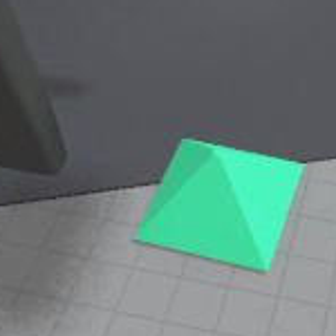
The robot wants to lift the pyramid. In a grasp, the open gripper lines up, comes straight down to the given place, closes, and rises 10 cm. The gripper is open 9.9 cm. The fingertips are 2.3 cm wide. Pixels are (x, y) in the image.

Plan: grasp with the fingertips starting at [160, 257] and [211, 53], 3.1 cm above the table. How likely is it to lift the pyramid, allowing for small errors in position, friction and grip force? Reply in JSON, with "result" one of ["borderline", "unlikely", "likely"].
{"result": "unlikely"}
